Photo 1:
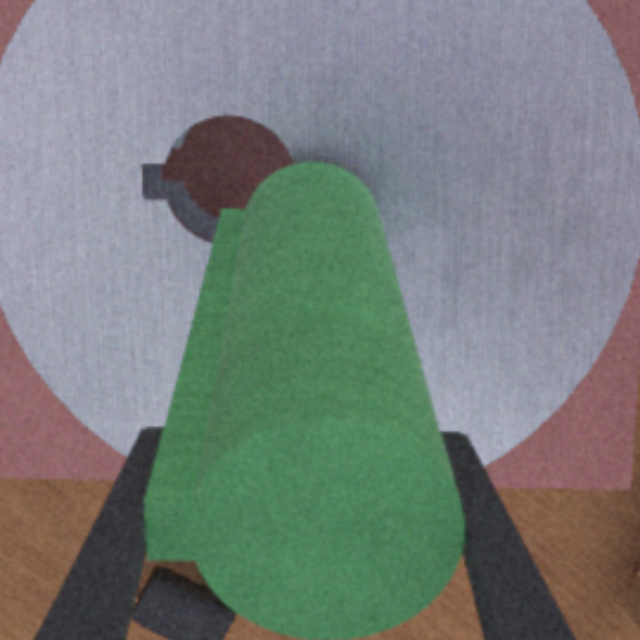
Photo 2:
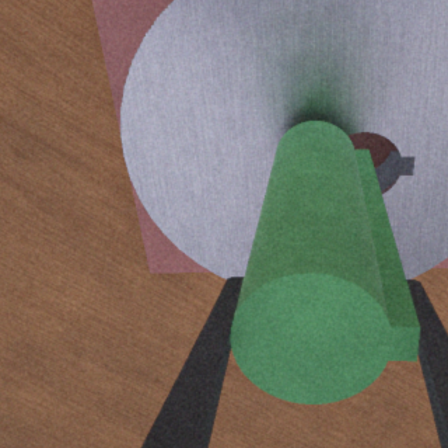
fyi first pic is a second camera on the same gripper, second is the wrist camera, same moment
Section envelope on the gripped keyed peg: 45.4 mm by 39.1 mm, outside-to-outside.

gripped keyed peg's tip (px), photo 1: (311, 226)
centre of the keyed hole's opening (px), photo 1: (229, 181)
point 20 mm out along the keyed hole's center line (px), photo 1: (220, 198)
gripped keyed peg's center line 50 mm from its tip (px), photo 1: (316, 315)
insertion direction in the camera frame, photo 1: [0.05, -0.17, 0.98]
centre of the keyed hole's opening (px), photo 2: (363, 167)
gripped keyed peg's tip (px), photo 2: (315, 158)
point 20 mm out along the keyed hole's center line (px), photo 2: (368, 189)
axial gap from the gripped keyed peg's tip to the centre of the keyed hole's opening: 9.7 mm
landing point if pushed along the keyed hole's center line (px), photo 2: (315, 149)
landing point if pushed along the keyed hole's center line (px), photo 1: (312, 217)
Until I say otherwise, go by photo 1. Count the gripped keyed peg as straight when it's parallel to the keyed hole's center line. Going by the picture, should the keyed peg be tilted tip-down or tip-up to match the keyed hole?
tip-down
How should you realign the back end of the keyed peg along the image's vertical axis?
Tilt it up
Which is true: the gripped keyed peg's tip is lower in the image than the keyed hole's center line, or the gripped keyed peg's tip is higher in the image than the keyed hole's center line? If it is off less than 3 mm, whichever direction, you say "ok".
lower
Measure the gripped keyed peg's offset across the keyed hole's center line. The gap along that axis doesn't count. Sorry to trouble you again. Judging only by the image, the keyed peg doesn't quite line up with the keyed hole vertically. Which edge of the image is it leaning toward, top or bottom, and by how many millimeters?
Bottom, 10.7 mm
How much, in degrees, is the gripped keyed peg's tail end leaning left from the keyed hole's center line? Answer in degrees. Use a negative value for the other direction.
-1
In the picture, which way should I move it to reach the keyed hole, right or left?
left
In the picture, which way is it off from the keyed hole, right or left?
right
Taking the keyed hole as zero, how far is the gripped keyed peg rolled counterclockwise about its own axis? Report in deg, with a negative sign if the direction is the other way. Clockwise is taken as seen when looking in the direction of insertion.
-1
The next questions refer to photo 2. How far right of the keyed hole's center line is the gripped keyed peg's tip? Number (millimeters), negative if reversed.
-23.2
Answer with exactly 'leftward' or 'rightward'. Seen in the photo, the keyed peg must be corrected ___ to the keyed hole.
rightward
